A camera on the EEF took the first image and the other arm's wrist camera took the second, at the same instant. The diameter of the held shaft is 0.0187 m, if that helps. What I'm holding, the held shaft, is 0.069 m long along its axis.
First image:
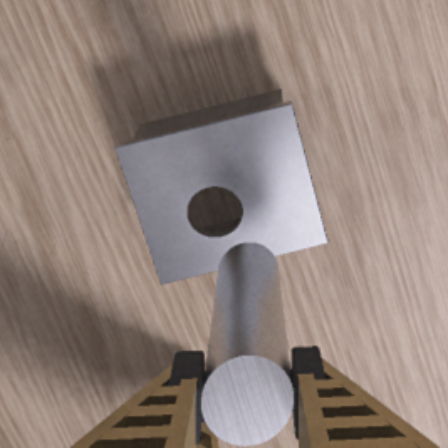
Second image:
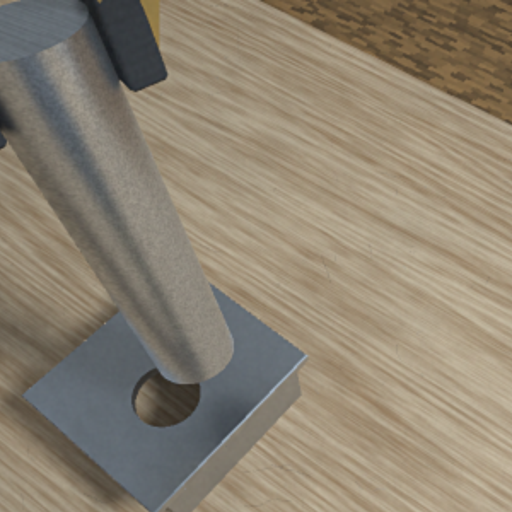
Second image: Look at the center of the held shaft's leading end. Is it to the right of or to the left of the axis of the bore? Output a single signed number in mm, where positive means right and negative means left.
14
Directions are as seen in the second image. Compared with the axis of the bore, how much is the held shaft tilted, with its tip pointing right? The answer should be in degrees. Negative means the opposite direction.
6.1
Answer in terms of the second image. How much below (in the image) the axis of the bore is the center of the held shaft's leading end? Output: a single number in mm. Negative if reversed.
-1
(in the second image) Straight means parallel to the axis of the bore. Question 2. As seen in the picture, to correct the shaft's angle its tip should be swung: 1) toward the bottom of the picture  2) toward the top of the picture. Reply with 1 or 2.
2
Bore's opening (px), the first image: (215, 212)
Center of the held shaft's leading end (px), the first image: (248, 272)
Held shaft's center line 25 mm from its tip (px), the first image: (248, 307)
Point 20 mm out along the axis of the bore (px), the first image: (210, 243)
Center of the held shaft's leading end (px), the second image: (195, 352)
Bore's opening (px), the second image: (166, 395)
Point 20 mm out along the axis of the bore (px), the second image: (140, 361)
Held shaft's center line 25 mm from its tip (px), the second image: (152, 274)
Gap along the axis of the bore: 24 mm
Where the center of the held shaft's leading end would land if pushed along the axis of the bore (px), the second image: (217, 393)
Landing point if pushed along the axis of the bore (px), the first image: (249, 232)
